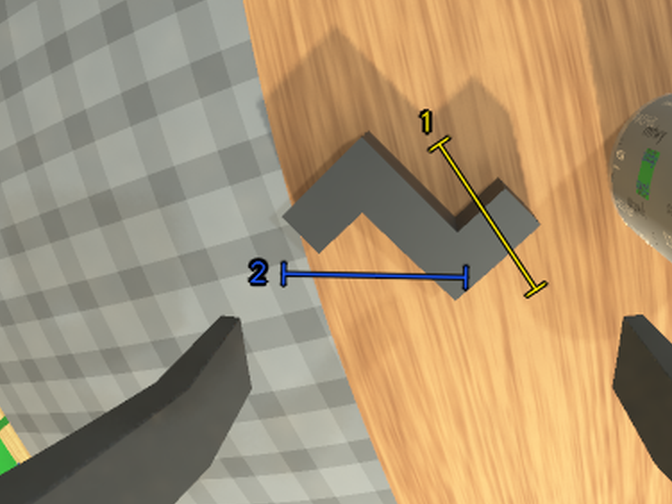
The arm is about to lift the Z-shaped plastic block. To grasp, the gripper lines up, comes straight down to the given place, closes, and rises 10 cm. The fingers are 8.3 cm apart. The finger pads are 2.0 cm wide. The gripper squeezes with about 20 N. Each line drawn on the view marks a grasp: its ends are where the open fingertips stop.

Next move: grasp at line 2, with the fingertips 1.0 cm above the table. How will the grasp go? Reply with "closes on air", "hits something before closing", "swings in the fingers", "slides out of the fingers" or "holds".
hits something before closing
